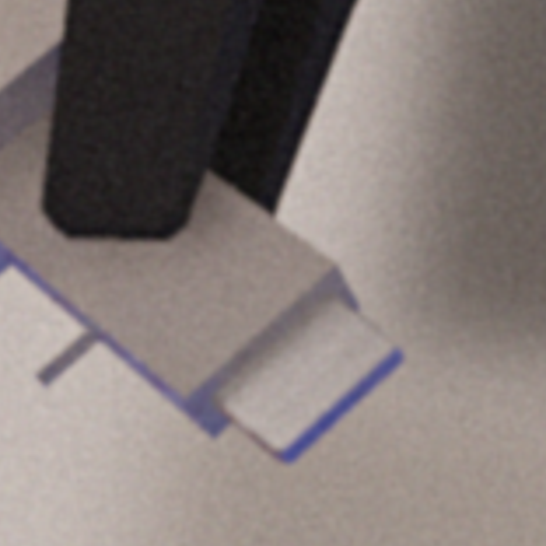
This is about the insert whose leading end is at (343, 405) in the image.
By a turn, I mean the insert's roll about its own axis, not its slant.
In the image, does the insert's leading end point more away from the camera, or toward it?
Toward

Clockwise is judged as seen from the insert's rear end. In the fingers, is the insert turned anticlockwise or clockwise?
Anticlockwise

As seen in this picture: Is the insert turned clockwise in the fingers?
Yes

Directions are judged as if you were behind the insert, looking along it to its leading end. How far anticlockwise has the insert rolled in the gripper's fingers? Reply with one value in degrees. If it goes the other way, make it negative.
13

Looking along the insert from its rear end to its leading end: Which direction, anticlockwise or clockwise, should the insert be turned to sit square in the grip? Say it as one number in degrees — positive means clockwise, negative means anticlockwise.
13
